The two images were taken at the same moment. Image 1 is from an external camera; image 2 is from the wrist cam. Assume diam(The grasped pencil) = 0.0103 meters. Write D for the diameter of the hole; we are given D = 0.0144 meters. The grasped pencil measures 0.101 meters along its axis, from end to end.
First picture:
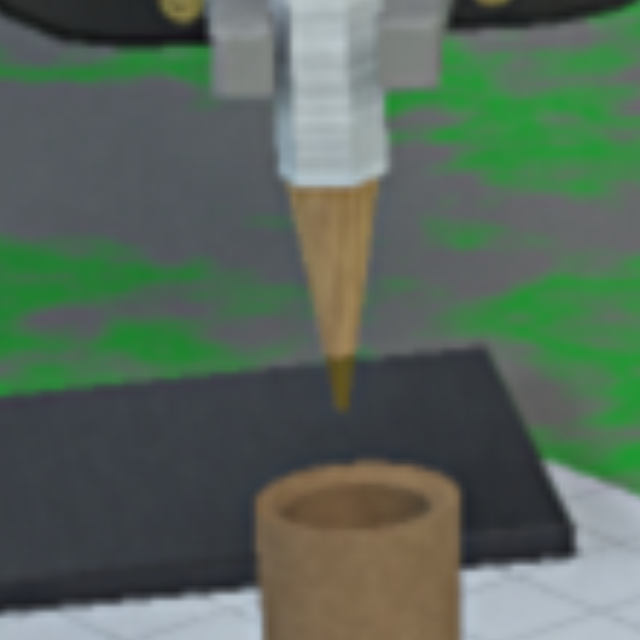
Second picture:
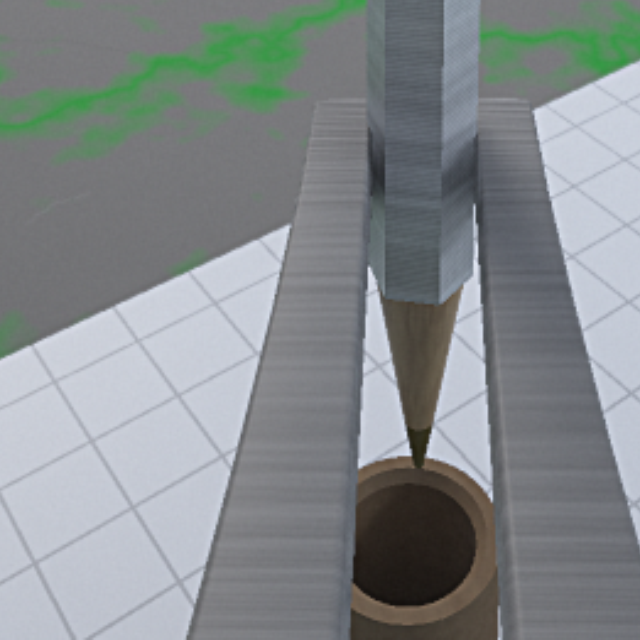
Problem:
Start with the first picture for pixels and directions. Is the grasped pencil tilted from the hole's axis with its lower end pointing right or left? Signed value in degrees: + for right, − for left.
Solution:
0
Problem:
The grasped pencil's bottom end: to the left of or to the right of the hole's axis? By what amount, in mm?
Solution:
1.0 mm left
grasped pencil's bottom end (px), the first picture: (342, 409)
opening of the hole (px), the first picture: (356, 499)
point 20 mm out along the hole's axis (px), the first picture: (348, 306)
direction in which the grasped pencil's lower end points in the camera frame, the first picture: [0.12, 0.89, 0.43]
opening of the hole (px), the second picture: (408, 534)
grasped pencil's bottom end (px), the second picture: (418, 464)
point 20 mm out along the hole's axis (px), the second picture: (409, 383)
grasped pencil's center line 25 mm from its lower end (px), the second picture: (420, 262)
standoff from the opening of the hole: 9.5 mm
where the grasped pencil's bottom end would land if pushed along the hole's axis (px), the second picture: (418, 534)
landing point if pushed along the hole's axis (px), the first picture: (345, 500)
